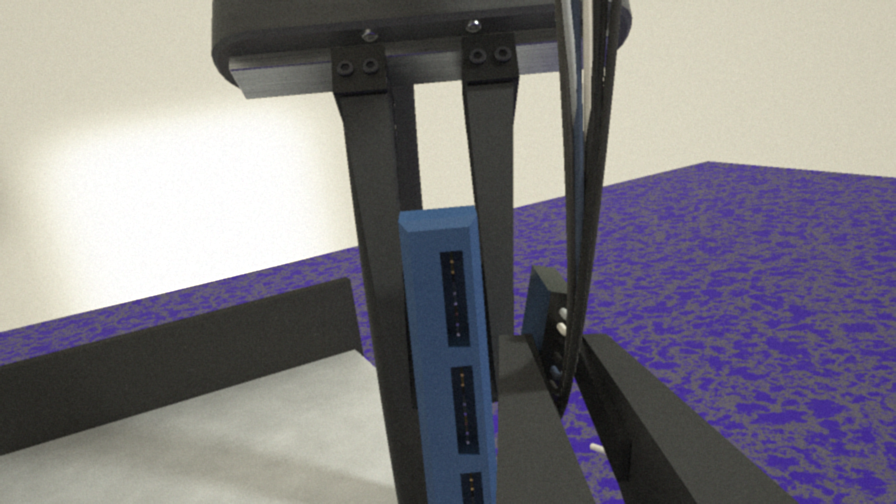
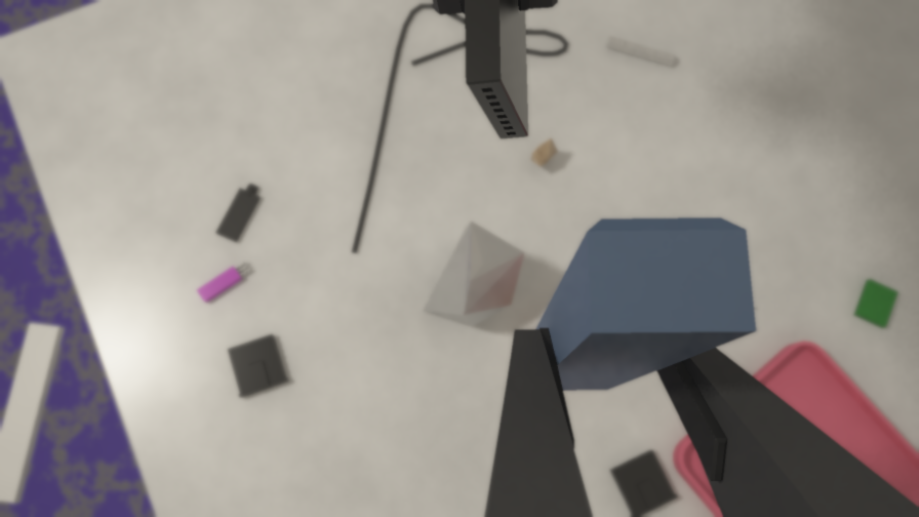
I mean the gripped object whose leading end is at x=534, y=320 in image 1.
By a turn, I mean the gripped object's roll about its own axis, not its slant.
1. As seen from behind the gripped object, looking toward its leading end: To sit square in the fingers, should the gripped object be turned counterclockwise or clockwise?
Counterclockwise
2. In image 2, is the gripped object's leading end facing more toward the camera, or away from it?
Toward
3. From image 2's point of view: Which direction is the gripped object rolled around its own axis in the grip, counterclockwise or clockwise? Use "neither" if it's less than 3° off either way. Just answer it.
Counterclockwise
